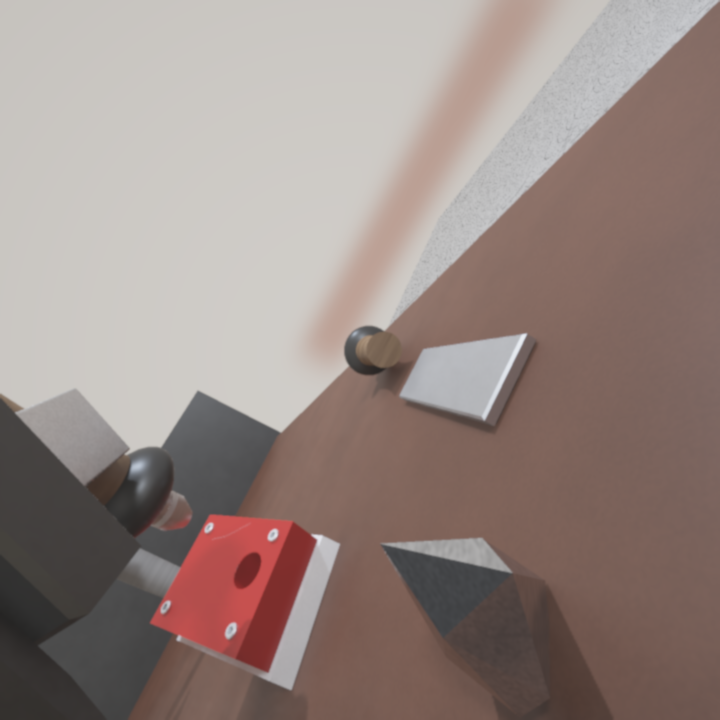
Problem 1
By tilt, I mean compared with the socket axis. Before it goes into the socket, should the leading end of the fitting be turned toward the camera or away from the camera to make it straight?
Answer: toward
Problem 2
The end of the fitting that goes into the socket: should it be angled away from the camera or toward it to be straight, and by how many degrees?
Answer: Toward the camera, 2°
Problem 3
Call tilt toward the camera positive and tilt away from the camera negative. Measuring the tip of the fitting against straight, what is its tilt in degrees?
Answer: -2°
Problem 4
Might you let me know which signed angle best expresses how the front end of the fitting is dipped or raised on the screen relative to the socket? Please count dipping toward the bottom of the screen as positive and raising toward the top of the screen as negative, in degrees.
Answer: -6°
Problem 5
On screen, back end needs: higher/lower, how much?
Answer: Higher, 6°
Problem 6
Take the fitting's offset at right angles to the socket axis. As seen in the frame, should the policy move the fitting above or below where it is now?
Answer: Below
